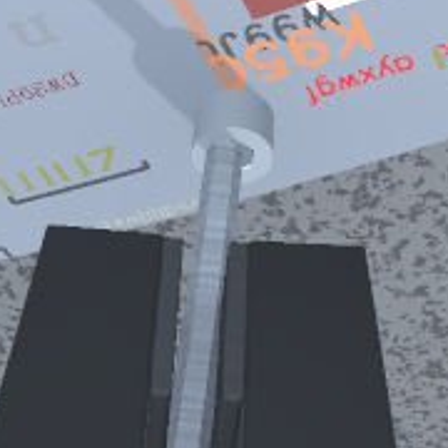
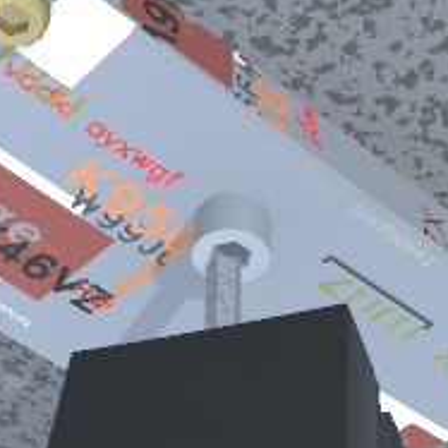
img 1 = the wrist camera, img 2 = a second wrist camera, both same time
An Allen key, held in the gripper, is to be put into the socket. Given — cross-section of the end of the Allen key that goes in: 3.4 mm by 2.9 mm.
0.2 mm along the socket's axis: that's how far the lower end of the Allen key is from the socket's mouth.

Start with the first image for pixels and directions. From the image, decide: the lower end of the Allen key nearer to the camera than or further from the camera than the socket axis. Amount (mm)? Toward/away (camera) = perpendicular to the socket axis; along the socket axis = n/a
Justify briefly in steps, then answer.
The first image: tip at (225, 150), socket at (232, 156)
The second image: tip at (223, 265), socket at (230, 256)
Let g be the gap along the axis, d the offset away from the first image's camera, and s the offset to the right in the first image
s ≈ -0.7 mm
In the first image it looks -0.5 mm out along the axis: 0.71 g + 0.7 d = -0.5
In the second image it looks 0.8 mm out along the axis: 0.72 g - 0.27 d - 0.65 s = 0.8
Solving: g = 0.2 mm, d = -0.9 mm
Final answer: Nearer, 0.9 mm
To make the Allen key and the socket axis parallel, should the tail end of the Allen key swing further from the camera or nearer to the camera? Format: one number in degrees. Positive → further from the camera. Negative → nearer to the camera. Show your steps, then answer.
If it were straight, the Allen key would be seen about 45° from end-on
It's seen about 46° from end-on
Its tail end leans 46 - 45 = 1° further from the camera, so its tip points nearer to the camera
Final answer: -1
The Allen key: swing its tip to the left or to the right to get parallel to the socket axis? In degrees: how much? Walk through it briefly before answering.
Tip at (225, 150)
20 mm back along its center line: (202, 329)
If it were straight, that would be at (210, 326)
The difference has a component of 8.1 px to the left
At about 12.79 px/mm, that's 8.1 / 12.79 = 0.6 mm
Its tail end leans asin(0.6 / 20) = 2° that way, so its tip points to the right
Final answer: Left, 2°
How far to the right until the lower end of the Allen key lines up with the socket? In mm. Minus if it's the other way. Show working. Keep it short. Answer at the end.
Tip at (225, 150), socket at (232, 156)
Gap along the axis ≈ 0.2 mm
Pushed straight in, it lands at (225, 148)
Its miss has a component of 7.4 px to the left
Scale that way ≈ 11.12 px/mm
Offset = 7.4 / 11.12 = 0.7 mm
Final answer: +0.7
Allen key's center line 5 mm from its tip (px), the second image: (223, 304)
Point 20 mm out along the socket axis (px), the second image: (221, 426)
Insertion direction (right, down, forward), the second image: [0.07, -0.50, 0.86]
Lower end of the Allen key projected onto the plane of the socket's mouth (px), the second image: (223, 263)
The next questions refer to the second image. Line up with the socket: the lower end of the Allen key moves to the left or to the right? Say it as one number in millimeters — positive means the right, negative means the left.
+0.6
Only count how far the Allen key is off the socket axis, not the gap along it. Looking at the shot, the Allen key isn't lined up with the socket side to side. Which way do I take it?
Right
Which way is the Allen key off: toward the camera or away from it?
Away from the camera, 1.0 mm.
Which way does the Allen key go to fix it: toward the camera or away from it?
Toward the camera, 1.0 mm.
